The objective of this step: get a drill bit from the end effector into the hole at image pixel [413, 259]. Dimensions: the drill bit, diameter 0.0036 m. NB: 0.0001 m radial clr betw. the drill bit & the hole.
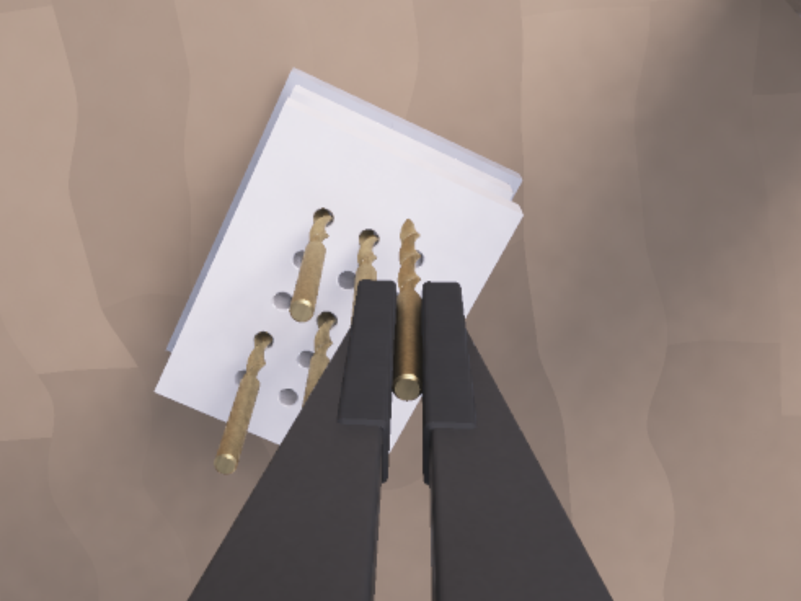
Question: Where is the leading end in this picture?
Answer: [410, 227]

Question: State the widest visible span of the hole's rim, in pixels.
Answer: 20 px

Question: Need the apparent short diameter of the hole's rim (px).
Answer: 18 px

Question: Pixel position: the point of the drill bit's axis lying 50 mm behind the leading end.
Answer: [407, 378]

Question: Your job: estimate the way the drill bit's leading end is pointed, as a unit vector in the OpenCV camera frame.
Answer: [0.06, -0.29, 0.95]

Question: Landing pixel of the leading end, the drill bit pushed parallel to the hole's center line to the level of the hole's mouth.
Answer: [409, 210]

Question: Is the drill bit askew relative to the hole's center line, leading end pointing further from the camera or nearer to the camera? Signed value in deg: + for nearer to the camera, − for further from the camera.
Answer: 0

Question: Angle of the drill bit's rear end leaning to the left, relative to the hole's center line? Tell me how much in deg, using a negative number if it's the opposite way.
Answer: +2

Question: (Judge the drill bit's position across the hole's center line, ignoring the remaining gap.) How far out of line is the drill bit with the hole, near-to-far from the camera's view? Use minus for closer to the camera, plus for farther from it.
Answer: -9.9 mm

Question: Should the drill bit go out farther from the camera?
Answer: Yes
